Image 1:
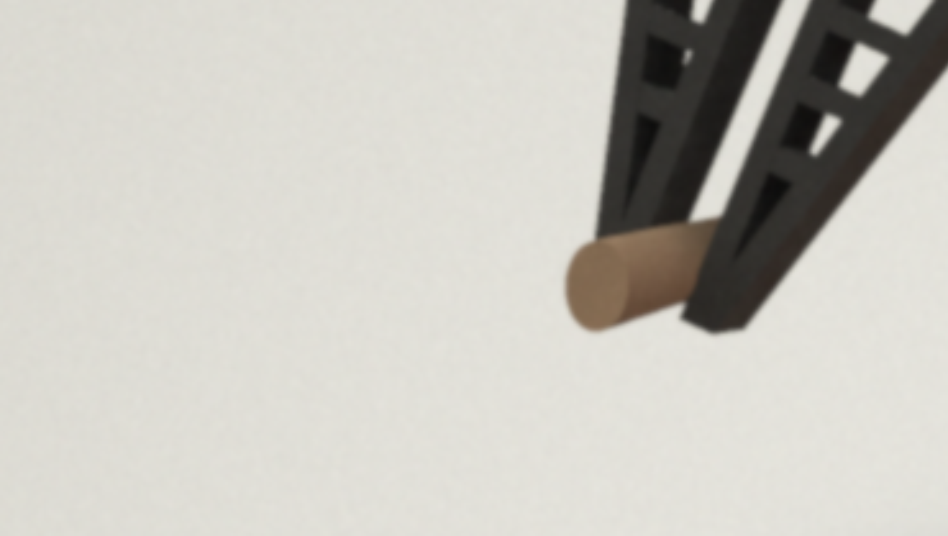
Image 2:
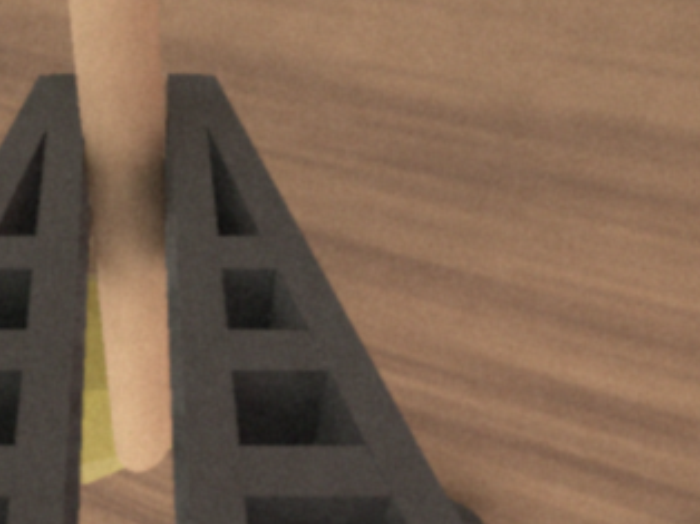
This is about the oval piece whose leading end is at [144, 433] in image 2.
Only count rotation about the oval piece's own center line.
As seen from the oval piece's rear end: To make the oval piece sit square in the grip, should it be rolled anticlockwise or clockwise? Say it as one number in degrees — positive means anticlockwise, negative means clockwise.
+18

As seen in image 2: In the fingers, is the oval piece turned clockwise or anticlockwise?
Clockwise
